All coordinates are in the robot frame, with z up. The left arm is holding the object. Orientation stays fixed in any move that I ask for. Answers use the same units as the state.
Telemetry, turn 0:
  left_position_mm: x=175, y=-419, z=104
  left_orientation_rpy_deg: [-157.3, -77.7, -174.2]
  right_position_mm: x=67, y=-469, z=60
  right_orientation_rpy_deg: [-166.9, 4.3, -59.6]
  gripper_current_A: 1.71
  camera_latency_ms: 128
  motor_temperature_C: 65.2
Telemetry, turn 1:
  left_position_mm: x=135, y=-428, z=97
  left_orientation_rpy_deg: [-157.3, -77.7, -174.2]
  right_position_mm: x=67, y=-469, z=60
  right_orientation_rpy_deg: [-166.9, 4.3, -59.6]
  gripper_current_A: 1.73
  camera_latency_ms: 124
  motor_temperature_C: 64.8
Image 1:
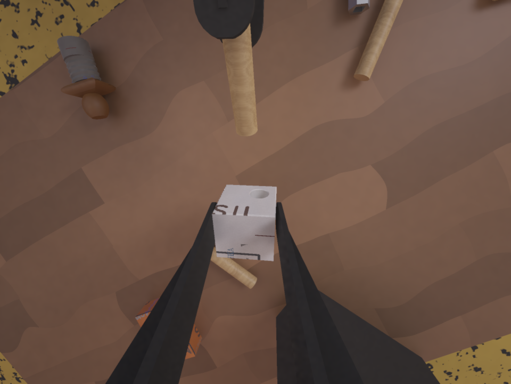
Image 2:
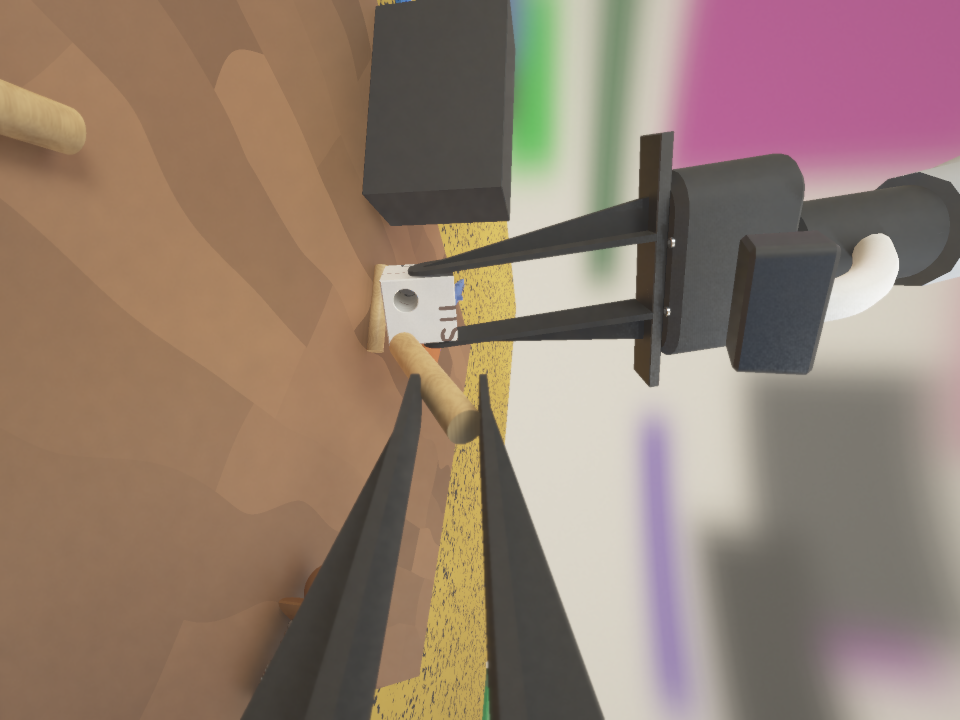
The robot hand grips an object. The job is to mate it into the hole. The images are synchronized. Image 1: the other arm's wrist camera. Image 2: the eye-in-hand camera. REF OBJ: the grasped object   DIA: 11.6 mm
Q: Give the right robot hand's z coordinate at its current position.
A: 60
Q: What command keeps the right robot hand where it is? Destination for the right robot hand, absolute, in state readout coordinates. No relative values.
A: x=67, y=-469, z=60
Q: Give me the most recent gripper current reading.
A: 1.73 A
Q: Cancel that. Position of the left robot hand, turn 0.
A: x=175, y=-419, z=104
